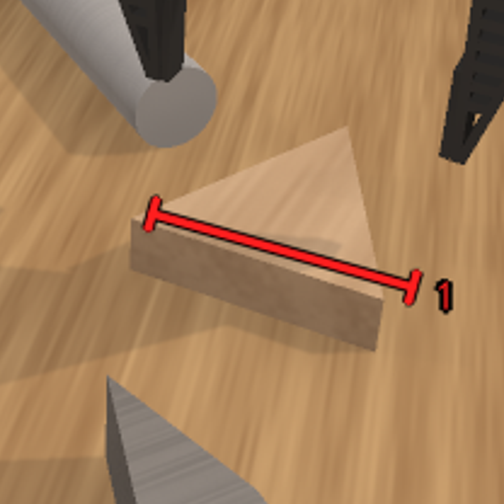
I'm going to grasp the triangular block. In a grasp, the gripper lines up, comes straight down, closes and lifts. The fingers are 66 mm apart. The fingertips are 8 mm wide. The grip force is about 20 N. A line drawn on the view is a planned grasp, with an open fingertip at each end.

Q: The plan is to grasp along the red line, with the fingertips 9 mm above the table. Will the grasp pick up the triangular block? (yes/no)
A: yes
